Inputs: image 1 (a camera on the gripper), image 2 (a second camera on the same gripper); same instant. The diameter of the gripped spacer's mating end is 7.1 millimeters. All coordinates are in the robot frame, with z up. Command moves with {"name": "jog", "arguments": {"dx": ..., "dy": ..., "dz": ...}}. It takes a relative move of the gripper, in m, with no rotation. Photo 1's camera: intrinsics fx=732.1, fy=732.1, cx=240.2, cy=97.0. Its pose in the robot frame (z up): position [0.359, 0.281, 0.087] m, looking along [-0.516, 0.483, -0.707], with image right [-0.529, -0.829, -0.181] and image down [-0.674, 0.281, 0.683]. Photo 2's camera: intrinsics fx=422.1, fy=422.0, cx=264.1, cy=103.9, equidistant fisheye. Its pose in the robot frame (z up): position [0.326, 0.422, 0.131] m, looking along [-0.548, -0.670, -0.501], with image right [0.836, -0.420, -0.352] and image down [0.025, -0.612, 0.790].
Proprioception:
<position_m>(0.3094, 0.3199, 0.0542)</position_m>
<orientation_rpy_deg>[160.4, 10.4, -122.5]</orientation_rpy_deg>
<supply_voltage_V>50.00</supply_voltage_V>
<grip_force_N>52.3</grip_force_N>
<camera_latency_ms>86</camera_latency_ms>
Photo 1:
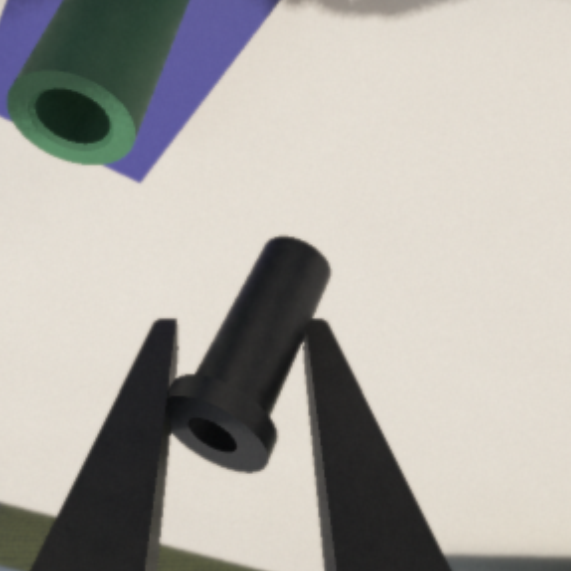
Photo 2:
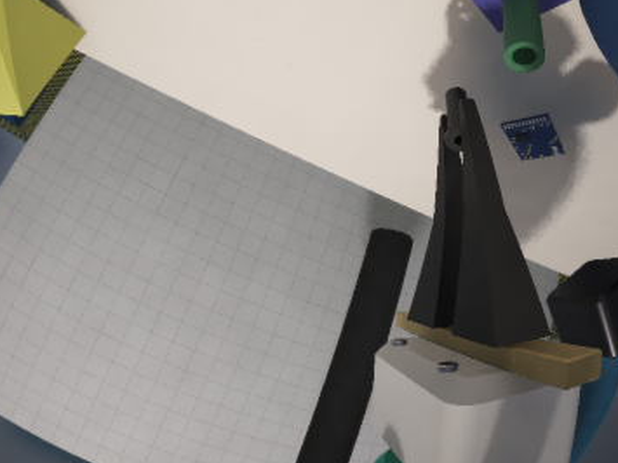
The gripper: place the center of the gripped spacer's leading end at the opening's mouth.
{"name": "jog", "arguments": {"dx": 0.0219, "dy": 0.0130, "dz": -0.0041}}
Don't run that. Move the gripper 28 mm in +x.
{"name": "jog", "arguments": {"dx": 0.0280, "dy": 0.0000, "dz": 0.0000}}
